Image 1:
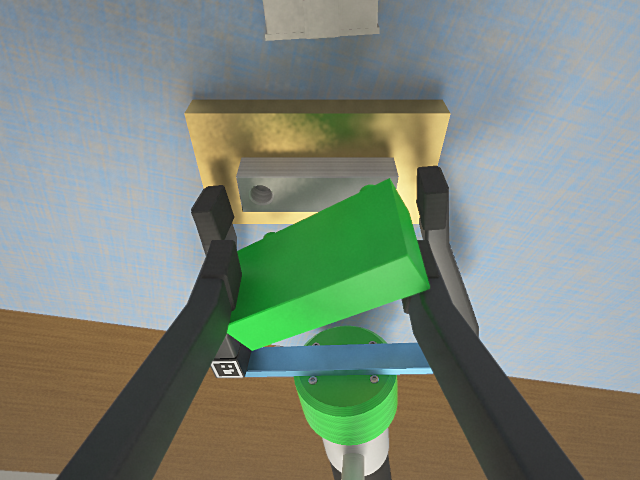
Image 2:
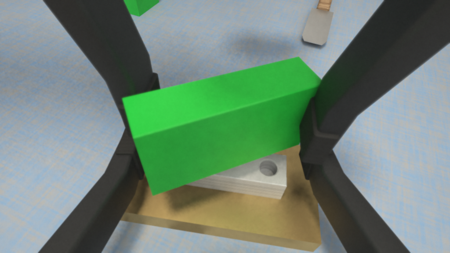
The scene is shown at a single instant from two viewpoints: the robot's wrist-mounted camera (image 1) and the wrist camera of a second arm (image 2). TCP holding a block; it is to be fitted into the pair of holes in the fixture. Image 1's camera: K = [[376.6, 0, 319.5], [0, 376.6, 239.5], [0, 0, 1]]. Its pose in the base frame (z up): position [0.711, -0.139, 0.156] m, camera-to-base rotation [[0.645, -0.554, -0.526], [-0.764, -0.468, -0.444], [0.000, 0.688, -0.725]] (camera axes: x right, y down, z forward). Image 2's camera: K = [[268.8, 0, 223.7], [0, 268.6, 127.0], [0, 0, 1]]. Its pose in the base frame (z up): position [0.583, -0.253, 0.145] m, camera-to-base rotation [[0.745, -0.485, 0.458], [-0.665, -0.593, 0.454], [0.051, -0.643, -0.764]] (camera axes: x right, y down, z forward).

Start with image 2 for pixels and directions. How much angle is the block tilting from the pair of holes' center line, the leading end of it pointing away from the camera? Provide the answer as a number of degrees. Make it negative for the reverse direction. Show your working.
Leading end at [223, 163]
30 mm back along its center line: [226, 122]
If it were straight, that would be at [226, 122]
The difference has a component of 0.0 px closer to the camera
At about 1.89 px/mm, that's 0.0 / 1.89 = 0.0 mm
Its back end leans asin(0.0 / 30) = 0° that way
Answer: 0

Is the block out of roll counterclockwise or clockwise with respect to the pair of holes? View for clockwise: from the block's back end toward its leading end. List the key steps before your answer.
Across its leading end, its midline runs from [166, 182] to [273, 146]
Matched to the pair of holes, that would run from [166, 154] to [281, 172]
So it's rolled about 32° counterclockwise
Answer: counterclockwise

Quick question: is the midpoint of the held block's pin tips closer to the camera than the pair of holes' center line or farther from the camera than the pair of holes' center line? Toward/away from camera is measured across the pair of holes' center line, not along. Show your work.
Image 2: leading end at [223, 163], pair of holes at [222, 160]
Image 1: leading end at [319, 216], pair of holes at [317, 195]
Let g be the gap along the axis, d the offset away from image 2's camera, and s the offset to the right in image 2
s ≈ 0.2 mm
In image 2 it looks -1.5 mm out along the axis: 0.55 g + 0.84 d = -1.5
In image 1 it looks 8.9 mm out along the axis: 0.6 g - 0.8 d - 0.06 s = 8.9
Solving: g = 6.7 mm, d = -6.1 mm
Answer: closer

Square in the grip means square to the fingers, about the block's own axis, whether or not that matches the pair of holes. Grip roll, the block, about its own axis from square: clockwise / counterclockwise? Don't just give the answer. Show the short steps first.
Across its leading end, its midline runs from [166, 182] to [273, 146]
Square in the fingers, that would run from [166, 154] to [281, 172]
So it's rolled about 32° counterclockwise
Answer: counterclockwise

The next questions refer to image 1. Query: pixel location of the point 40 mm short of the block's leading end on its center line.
[318, 292]

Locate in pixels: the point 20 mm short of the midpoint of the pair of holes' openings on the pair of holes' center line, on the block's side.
[317, 227]

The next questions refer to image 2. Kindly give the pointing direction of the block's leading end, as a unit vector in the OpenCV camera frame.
[-0.05, 0.64, 0.76]

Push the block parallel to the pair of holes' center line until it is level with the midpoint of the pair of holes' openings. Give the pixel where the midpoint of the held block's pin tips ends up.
[222, 170]

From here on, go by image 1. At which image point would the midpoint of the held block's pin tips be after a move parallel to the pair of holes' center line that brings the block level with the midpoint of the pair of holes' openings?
[319, 206]

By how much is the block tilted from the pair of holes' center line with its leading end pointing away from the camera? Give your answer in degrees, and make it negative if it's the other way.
0

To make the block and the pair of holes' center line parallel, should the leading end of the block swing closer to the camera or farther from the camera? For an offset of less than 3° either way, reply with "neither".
neither
